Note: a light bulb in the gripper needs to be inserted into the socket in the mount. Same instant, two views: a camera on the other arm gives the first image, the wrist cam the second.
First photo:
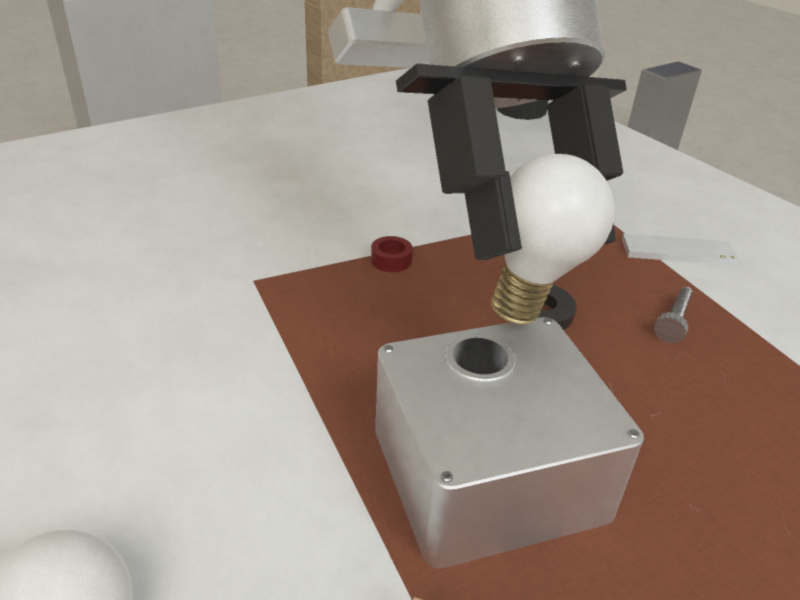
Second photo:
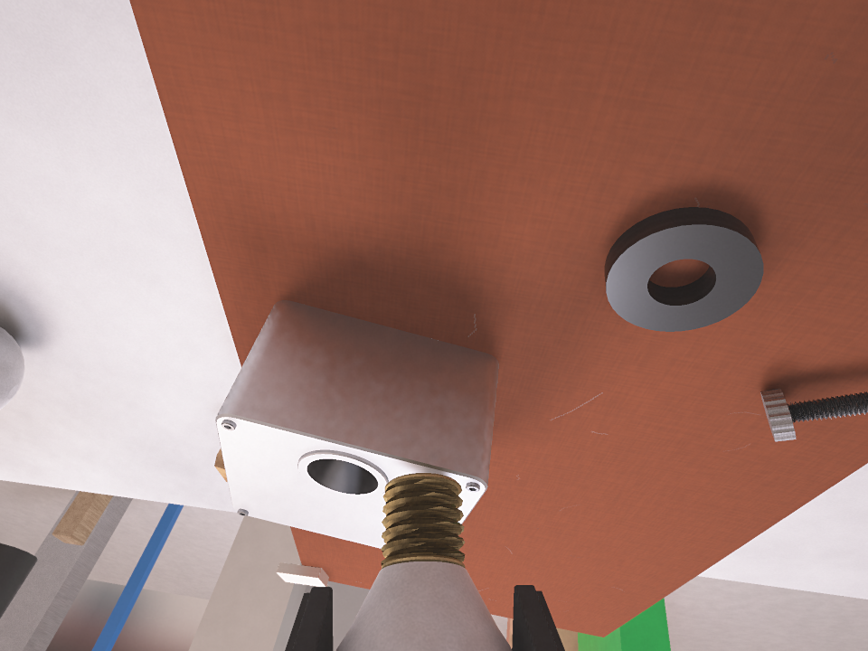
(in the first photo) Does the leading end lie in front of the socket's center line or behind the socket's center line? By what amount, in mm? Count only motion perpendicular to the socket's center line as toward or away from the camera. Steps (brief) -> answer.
The first photo: leading end at (513, 309), socket at (480, 355)
The second photo: leading end at (422, 486), socket at (342, 477)
Let g be the gap along the axis, d the offset away from the first photo's camera, and s the offset to the right in the first photo
s ≈ 12.4 mm
In the first photo it looks 25.7 mm out along the axis: 0.76 g + 0.65 d - 0.02 s = 25.7
In the second photo it looks -3.7 mm out along the axis: 0.91 g - 0.36 d + 0.19 s = -3.7
Solving: g = 6.2 mm, d = 32.6 mm
=> 32.6 mm behind
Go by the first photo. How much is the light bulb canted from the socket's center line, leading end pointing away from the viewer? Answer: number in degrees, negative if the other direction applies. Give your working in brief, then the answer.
Leading end at (513, 309)
50 mm back along its center line: (548, 226)
If it were straight, that would be at (529, 224)
The difference has a component of 3.2 px away from the viewer
At about 1.06 px/mm, that's 3.2 / 1.06 = 3.0 mm
Its back end leans asin(3.0 / 50) = 3° that way, so its leading end points toward the viewer
=> -3
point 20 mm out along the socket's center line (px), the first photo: (485, 323)
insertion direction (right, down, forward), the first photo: [-0.05, 0.80, 0.60]
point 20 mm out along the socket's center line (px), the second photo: (326, 531)
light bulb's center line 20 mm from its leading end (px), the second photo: (423, 551)
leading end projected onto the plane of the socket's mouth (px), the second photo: (426, 469)
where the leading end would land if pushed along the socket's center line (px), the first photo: (512, 319)
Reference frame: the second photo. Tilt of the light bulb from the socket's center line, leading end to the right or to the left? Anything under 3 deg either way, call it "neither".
left
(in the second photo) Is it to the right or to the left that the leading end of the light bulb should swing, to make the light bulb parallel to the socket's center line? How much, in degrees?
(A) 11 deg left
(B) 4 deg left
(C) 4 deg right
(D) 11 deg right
D
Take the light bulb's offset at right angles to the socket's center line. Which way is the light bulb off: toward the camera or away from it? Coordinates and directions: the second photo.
Toward the camera, 21.1 mm.
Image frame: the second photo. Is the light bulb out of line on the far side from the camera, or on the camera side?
On the camera side, 21.1 mm.
